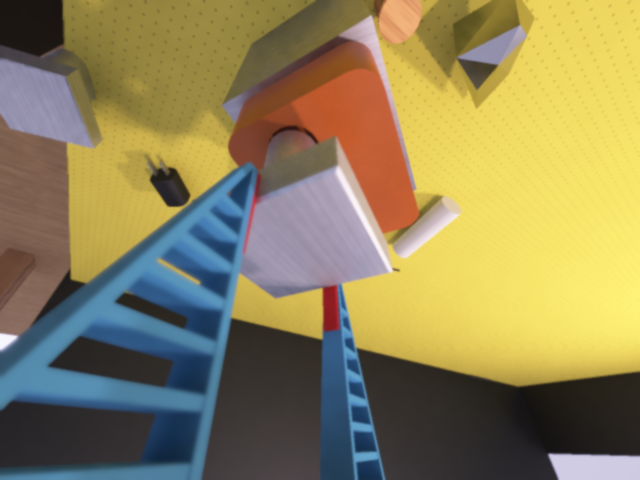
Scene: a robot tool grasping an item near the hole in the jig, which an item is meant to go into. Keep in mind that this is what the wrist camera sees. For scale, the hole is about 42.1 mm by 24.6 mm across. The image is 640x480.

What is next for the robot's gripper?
It's lined up and straight, so slide it straight in.
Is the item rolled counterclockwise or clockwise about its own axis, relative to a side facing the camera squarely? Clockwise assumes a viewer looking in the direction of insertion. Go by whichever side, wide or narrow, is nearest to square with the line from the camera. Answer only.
counterclockwise
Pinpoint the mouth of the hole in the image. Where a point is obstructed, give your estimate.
[303, 164]
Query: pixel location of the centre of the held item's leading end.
[302, 167]
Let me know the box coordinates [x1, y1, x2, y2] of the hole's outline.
[268, 125, 334, 194]
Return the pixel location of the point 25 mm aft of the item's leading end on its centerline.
[299, 203]
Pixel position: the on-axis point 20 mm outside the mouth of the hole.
[301, 190]
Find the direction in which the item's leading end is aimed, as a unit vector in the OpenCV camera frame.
[0.01, -0.79, 0.62]
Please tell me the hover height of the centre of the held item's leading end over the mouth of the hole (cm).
0.28
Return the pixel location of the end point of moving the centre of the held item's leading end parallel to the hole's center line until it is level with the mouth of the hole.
[302, 164]
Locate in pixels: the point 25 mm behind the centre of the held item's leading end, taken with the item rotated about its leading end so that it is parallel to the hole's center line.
[300, 203]
